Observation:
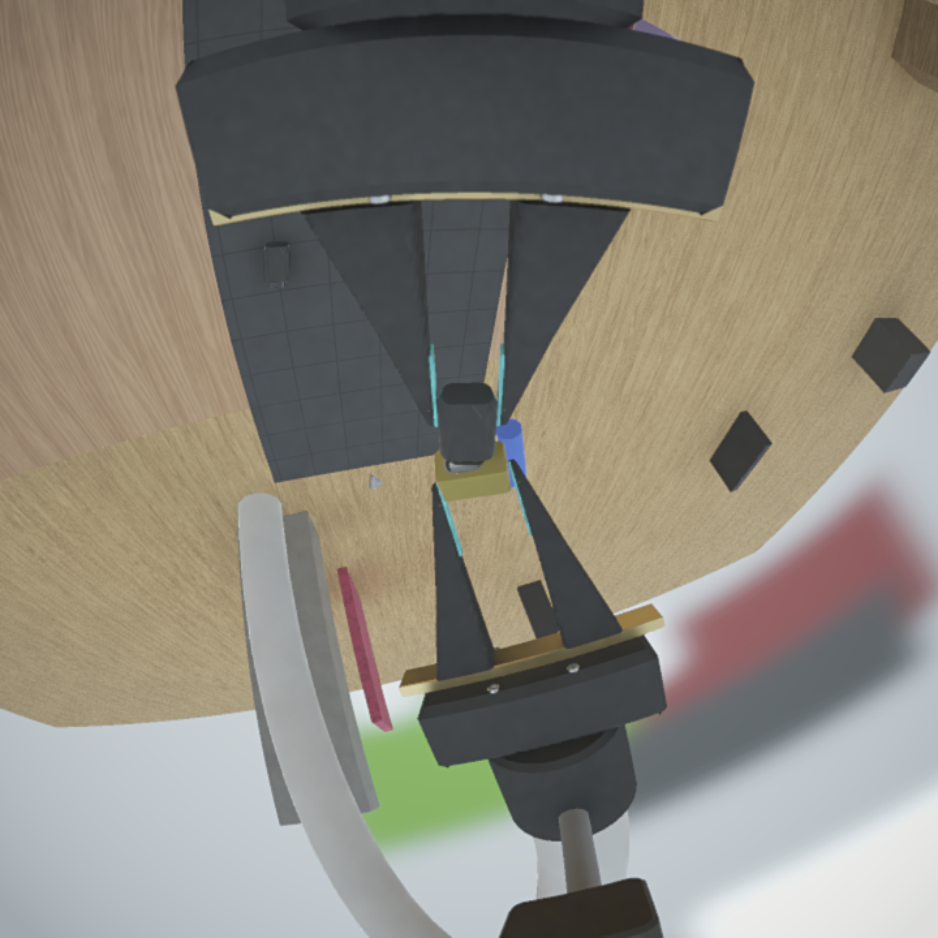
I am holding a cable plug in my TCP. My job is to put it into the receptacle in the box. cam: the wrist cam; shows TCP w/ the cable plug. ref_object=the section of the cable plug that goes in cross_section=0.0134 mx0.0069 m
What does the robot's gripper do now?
Swing the cable plug's rear end 10 deg to the left and 4 deg nearer to the camera, pivoting on its tip. Twist it 4 deg anticlockwise, as seen from its rear end. Shift the cable plug 0.21 cm to the left. Then guide it straight in.
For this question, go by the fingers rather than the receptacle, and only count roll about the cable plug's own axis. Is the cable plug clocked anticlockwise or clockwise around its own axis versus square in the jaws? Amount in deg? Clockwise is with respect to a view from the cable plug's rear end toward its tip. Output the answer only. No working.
0 deg
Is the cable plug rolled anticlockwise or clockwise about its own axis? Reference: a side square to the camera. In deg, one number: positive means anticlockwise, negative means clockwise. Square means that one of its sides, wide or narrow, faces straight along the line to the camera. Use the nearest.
0
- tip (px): (467, 458)
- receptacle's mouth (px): (463, 462)
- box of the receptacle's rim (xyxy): [445, 452, 480, 471]
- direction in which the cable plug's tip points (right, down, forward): [0.00, 0.59, 0.81]
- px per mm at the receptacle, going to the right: 2.6
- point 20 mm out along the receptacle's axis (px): (454, 433)
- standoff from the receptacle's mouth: 0.12 cm
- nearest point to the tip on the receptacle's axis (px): (462, 460)
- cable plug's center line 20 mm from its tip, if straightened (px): (459, 429)
